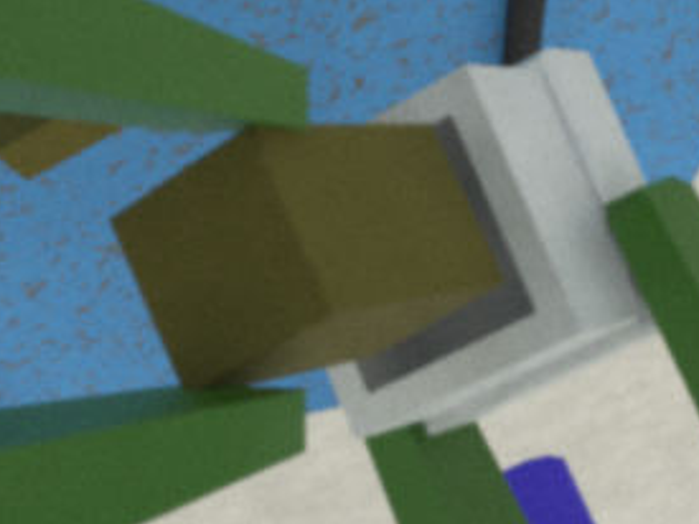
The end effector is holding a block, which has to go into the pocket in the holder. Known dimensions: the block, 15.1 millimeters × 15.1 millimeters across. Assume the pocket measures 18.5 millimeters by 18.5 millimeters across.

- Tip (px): [402, 241]
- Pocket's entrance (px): [409, 256]
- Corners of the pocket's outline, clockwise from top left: [290, 205], [451, 113], [536, 312], [368, 395]
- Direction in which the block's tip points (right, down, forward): [0.46, -0.06, 0.89]
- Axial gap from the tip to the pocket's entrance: 0.2 mm
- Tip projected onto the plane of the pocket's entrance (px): [404, 241]
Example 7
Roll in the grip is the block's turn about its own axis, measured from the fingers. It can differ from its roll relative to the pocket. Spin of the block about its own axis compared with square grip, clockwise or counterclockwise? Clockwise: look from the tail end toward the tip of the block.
Counterclockwise
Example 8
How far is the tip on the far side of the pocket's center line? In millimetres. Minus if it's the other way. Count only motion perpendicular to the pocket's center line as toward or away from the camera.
0.3
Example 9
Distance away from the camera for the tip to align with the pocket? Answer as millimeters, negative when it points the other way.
-0.3
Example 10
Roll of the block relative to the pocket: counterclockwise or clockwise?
Counterclockwise
